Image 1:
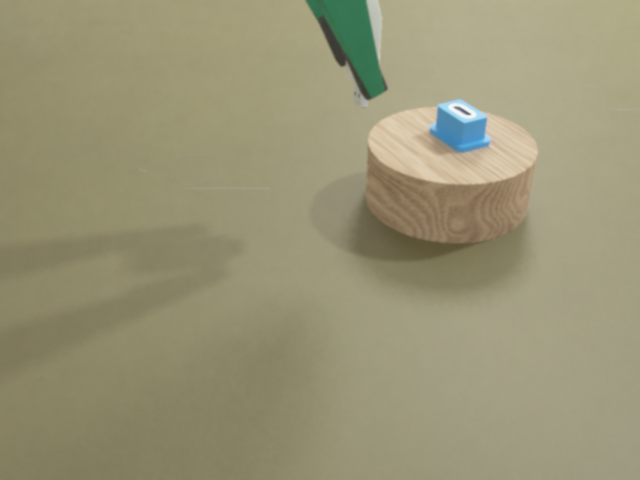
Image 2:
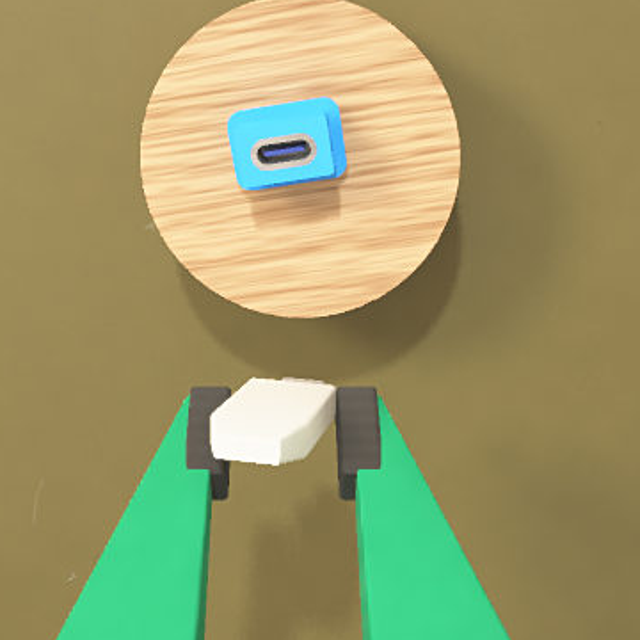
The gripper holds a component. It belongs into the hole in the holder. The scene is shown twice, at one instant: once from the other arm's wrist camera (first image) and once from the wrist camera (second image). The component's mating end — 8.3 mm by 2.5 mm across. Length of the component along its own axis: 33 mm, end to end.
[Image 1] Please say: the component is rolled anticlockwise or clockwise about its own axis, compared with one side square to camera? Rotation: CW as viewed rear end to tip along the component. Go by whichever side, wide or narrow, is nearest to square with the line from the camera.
anticlockwise

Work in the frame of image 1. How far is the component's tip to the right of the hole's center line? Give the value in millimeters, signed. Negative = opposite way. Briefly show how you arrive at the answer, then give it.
Tip at (360, 105), hole at (462, 110)
Gap along the axis ≈ 9.1 mm
Pushed straight in, it lands at (359, 131)
Its miss has a component of 100.6 px to the left
Scale that way ≈ 3.09 px/mm
Offset = 100.6 / 3.09 = 32.6 mm
Answer: -32.6

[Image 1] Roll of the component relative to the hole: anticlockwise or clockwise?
clockwise

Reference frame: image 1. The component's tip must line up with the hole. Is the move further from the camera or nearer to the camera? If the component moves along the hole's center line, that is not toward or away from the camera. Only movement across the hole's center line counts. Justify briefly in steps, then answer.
Tip at (360, 105), hole at (462, 110)
Gap along the axis ≈ 9.1 mm
Pushed straight in, it lands at (359, 131)
Its miss has a component of 26.6 px nearer to the camera
Scale that way ≈ 1.33 px/mm
Offset = 26.6 / 1.33 = 20.0 mm
Answer: further

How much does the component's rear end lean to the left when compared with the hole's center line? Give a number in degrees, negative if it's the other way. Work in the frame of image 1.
0

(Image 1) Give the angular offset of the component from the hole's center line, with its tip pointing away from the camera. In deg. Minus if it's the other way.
-13
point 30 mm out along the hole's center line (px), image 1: (472, 22)
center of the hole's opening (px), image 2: (283, 152)
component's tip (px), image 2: (303, 385)
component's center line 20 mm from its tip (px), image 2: (271, 421)
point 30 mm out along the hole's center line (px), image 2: (268, 184)
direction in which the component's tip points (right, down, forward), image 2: [0.25, -0.24, 0.94]
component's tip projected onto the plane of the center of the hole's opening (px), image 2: (306, 366)
